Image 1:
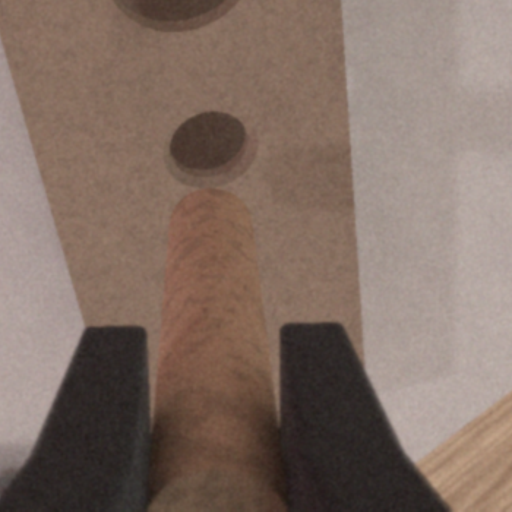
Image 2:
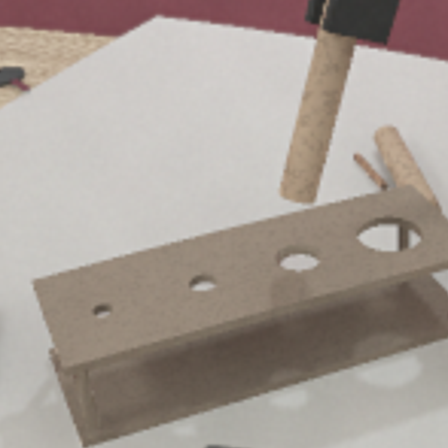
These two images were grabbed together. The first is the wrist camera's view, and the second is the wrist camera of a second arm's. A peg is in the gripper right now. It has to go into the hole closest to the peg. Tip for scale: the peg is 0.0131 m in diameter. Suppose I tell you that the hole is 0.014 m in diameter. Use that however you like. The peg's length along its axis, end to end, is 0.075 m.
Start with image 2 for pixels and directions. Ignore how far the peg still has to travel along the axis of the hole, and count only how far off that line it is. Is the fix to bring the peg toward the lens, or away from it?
Toward the lens, 4 mm.
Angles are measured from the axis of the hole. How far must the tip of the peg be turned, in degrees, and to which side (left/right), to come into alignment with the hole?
15 degrees, right
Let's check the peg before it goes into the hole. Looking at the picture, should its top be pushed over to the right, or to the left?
Left
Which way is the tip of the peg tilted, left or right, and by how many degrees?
Left, 15 degrees
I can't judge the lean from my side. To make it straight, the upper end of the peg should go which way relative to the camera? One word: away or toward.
toward
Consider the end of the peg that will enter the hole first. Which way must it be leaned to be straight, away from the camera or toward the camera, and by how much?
Away from the camera, 14°
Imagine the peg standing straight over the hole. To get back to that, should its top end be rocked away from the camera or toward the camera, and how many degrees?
Toward the camera, 14 degrees.
